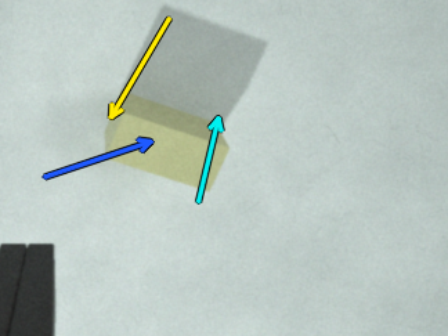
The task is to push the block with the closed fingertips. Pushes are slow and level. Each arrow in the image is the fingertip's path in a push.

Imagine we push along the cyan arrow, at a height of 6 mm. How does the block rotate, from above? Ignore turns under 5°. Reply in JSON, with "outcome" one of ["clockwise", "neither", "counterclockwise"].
{"outcome": "counterclockwise"}
